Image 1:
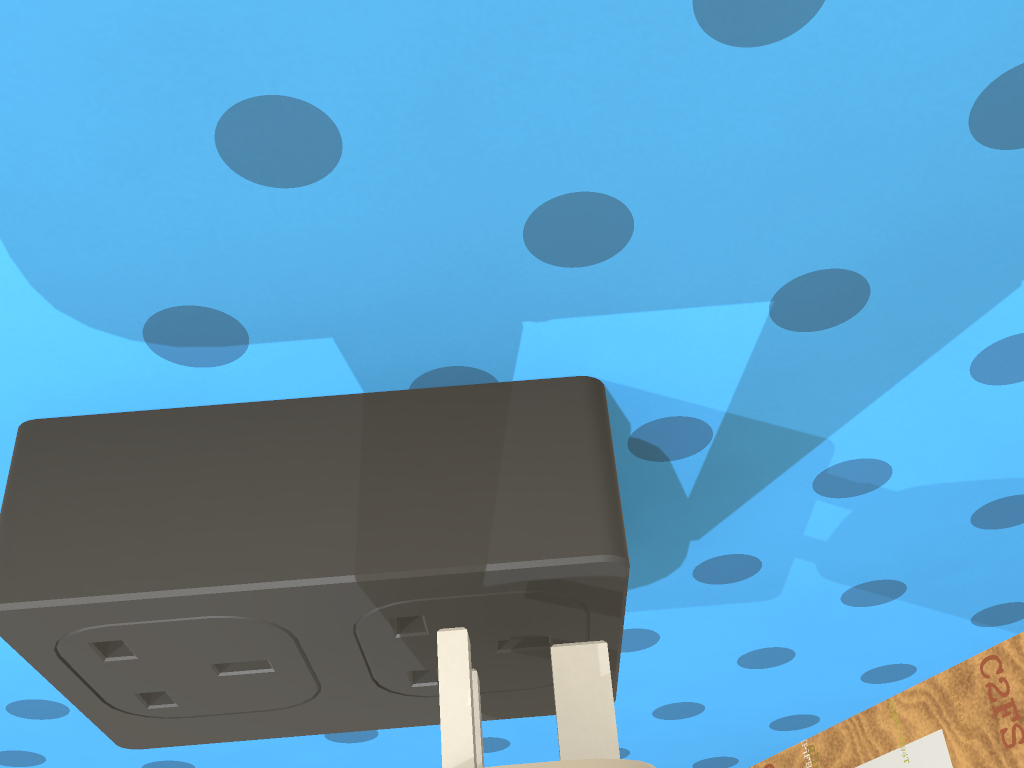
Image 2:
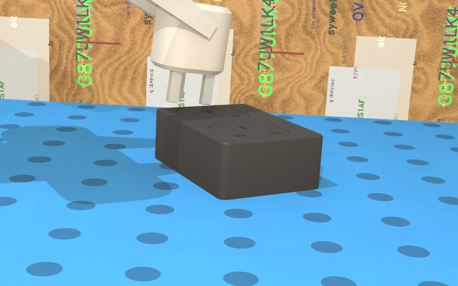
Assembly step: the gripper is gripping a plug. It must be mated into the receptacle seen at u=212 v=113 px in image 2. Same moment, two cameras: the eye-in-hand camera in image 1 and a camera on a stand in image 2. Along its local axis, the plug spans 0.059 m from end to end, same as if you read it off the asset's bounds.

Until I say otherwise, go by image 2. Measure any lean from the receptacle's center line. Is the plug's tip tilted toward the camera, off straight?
Yes.

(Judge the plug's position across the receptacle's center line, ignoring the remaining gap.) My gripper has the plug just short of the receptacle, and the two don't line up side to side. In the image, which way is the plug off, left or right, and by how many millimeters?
Left, 19.3 mm

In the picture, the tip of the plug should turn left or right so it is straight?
right

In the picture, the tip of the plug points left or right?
left

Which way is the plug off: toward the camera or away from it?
Toward the camera, 1.0 mm.
